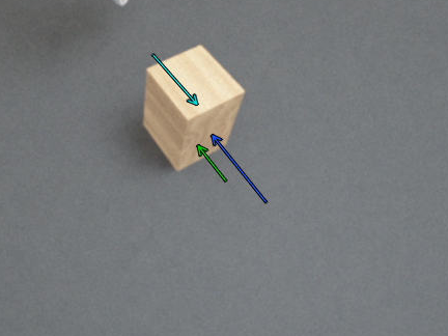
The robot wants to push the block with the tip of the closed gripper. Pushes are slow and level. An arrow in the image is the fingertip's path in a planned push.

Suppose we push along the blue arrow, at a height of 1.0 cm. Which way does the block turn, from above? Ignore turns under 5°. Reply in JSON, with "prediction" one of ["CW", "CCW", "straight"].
{"prediction": "CCW"}
